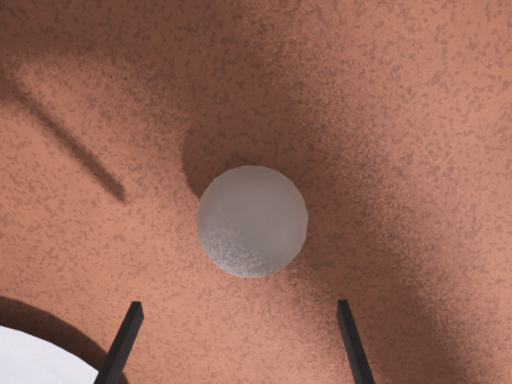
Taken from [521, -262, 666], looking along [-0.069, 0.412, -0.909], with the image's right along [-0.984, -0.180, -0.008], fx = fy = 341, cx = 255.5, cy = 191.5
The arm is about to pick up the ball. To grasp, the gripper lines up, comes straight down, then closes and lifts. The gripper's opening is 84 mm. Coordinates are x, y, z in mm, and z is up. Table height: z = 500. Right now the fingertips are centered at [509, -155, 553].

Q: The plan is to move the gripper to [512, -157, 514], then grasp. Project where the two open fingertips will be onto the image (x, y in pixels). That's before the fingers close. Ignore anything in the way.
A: [160, 252] and [317, 250]

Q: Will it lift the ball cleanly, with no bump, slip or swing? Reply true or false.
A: false

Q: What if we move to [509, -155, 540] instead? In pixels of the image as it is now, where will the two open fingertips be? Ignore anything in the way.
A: [151, 289] and [331, 287]

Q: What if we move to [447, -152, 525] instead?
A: [277, 291] and [438, 290]

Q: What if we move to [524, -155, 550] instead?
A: [111, 299] and [302, 297]

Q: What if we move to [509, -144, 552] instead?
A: [143, 325] and [330, 323]

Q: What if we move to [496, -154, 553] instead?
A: [172, 315] and [364, 314]

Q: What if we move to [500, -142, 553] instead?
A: [161, 334] and [347, 332]
